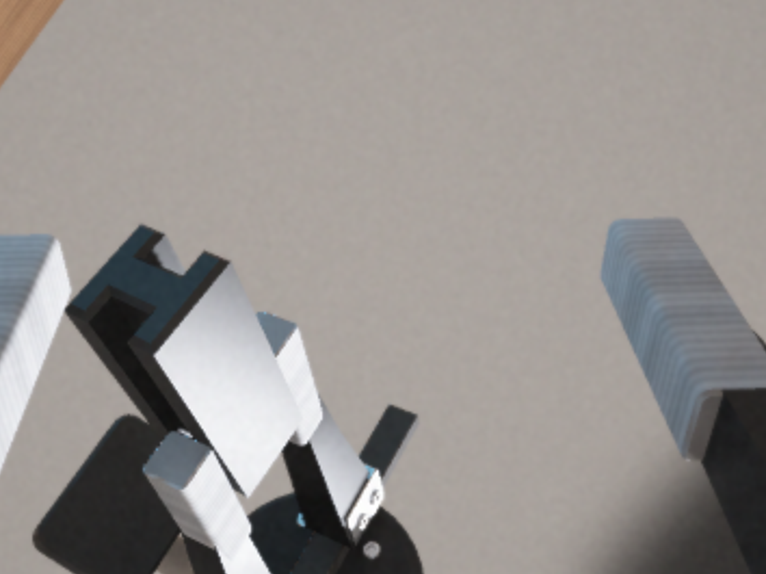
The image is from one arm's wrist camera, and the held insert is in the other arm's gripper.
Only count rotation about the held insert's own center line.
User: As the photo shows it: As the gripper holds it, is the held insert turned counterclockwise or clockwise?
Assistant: clockwise

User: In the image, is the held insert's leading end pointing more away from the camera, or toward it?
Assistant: toward

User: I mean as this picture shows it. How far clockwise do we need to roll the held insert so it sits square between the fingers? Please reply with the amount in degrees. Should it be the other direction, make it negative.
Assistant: -4
